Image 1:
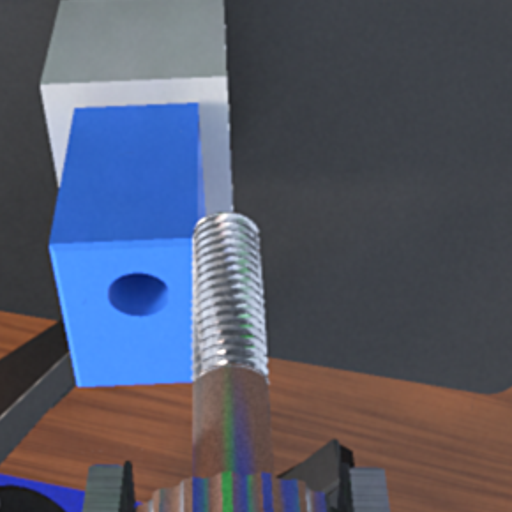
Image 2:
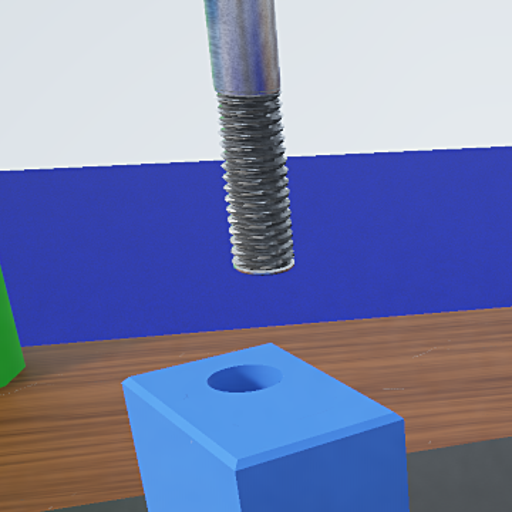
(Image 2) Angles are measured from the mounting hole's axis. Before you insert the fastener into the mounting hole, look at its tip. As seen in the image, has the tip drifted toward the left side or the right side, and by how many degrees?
The left side, 2 degrees
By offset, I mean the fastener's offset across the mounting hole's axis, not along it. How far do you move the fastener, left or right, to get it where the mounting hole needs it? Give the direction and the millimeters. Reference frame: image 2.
5.9 mm left
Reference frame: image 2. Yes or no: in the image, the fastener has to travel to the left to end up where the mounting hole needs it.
Yes
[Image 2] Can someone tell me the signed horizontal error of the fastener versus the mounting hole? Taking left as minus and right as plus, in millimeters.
+5.9 mm
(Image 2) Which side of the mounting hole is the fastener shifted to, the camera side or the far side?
The far side, 31.3 mm.
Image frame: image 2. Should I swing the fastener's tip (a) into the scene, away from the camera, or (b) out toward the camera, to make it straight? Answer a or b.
b
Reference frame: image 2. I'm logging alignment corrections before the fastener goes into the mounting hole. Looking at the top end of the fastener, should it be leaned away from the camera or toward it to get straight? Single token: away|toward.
away
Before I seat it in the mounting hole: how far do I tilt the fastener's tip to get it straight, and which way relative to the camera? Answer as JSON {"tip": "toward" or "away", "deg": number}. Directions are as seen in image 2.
{"tip": "toward", "deg": 3}
